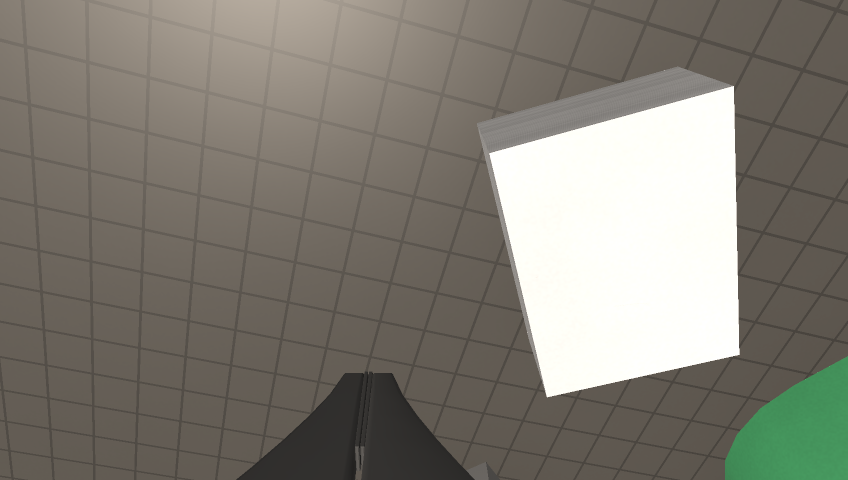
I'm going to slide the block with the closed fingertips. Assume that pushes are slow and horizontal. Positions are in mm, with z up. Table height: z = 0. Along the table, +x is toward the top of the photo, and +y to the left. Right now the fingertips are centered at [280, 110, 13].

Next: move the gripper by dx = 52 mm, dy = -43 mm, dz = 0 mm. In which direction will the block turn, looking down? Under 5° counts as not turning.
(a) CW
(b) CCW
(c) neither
a
